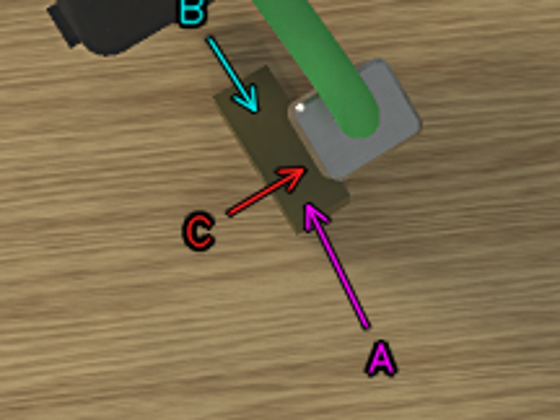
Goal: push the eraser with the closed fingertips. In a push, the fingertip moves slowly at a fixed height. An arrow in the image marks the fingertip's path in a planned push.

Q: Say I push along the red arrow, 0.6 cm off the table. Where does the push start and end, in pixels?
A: From [229, 213] to [301, 170]

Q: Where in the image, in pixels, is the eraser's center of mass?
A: [281, 150]

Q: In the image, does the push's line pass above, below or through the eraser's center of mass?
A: Below it

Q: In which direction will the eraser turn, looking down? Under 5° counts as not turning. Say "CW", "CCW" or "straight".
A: CCW
